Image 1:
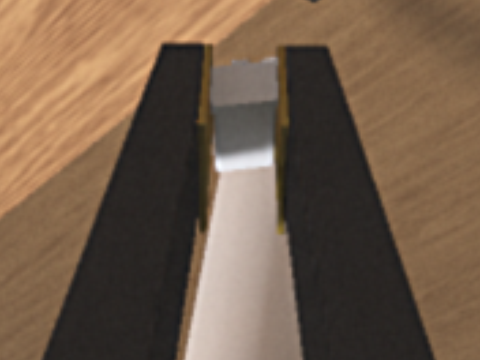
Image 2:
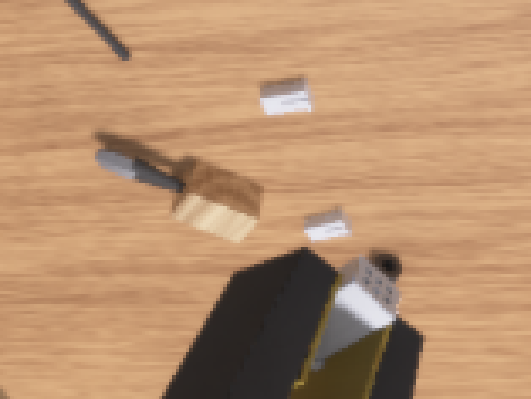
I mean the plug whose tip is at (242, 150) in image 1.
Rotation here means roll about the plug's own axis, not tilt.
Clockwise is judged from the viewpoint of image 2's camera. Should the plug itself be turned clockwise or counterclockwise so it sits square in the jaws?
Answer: Counterclockwise
